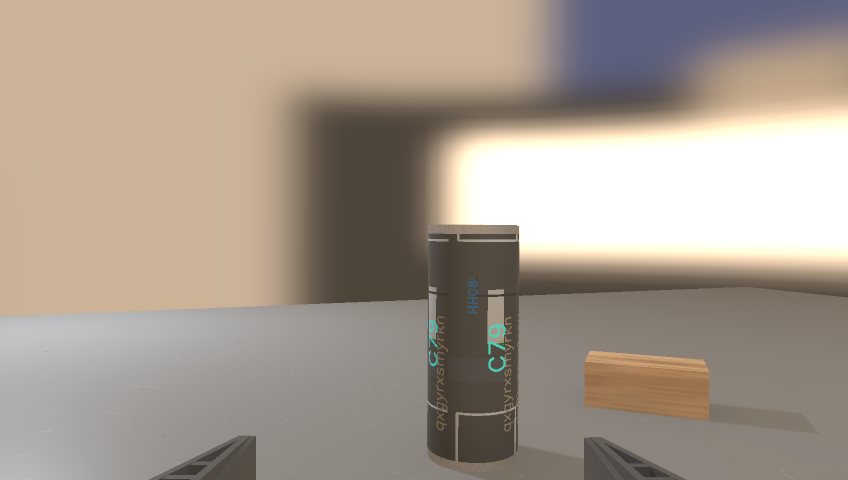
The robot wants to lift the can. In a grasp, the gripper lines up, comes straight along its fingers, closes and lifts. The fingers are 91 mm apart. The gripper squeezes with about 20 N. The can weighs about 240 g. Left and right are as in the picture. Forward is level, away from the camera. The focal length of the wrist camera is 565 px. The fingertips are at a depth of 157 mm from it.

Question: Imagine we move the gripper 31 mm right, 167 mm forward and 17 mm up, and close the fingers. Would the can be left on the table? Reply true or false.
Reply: false

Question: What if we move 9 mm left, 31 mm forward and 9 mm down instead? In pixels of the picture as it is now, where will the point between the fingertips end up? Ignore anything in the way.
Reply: (394, 446)

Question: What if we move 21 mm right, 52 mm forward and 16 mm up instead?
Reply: (478, 358)

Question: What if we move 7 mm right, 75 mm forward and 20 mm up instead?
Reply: (438, 337)
